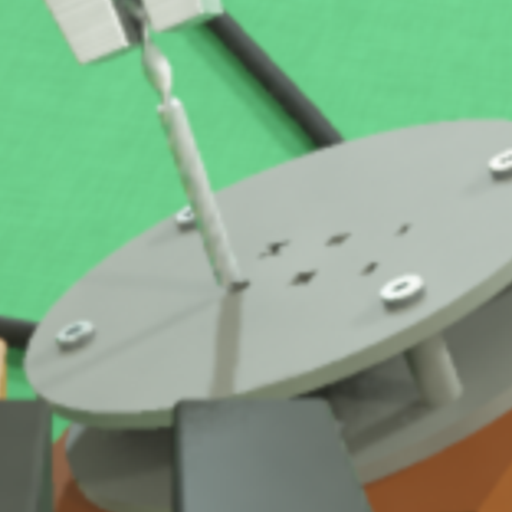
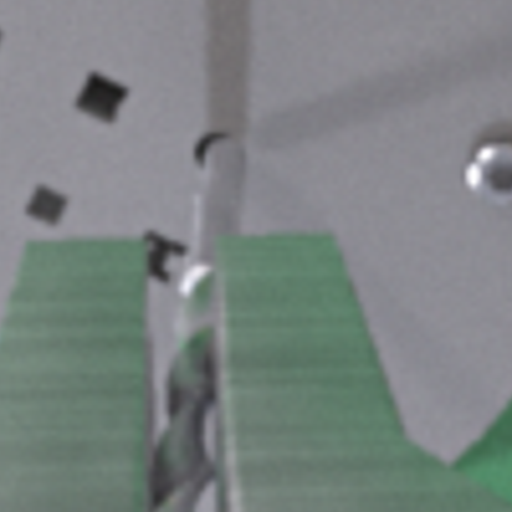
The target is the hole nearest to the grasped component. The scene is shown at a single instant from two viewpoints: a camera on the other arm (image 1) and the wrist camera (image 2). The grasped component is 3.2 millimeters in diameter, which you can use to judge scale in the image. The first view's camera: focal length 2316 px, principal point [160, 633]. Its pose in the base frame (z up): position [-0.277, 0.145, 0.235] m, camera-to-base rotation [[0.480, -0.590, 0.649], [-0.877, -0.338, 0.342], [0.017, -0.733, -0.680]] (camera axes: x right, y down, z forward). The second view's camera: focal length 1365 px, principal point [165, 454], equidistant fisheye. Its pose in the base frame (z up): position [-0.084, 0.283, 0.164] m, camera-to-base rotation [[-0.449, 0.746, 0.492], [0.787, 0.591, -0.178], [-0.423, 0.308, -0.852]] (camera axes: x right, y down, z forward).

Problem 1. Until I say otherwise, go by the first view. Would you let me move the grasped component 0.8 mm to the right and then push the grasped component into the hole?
No. Tilt the grasped component's tail end 3° to the left, pivoting on its leading end. Then make that move, and guide it straight in.
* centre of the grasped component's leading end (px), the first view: [229, 282]
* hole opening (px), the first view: [238, 287]
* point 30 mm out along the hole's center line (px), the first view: [150, 74]
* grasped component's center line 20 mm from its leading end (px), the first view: [180, 139]
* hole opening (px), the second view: [216, 153]
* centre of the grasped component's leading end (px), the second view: [226, 155]
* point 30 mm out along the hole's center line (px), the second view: [218, 327]
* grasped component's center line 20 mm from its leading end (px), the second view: [212, 260]
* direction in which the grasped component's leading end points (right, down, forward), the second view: [0.08, -0.53, 0.84]
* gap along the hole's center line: 1.1 mm
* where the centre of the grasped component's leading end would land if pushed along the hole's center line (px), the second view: [226, 150]
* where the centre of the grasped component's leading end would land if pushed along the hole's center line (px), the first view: [232, 290]
